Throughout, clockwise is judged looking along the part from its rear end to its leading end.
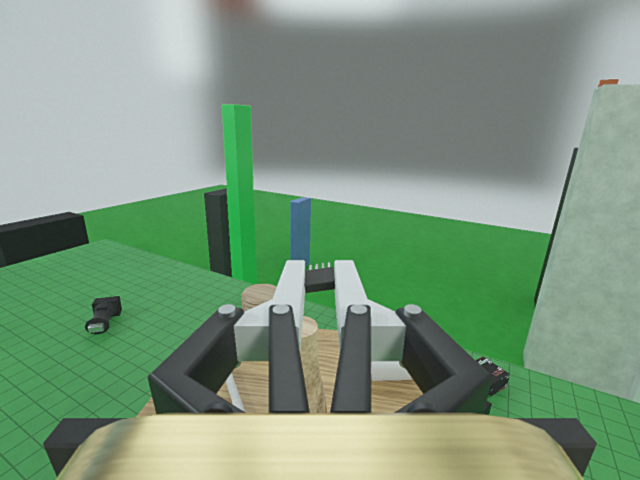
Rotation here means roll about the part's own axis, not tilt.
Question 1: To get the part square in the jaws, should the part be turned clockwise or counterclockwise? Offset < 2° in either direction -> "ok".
clockwise
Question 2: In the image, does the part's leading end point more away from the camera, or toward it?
away
